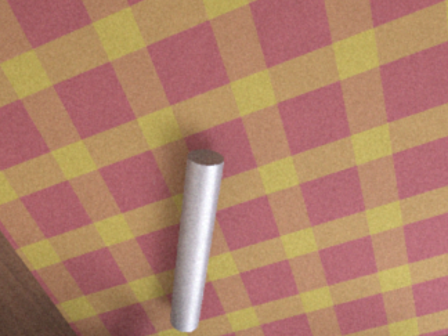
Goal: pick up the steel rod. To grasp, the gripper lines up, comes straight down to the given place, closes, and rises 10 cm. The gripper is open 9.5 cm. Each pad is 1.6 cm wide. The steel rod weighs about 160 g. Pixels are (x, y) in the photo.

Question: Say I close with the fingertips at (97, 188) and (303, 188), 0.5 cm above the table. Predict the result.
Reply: It's held firmly, and lifts cleanly.
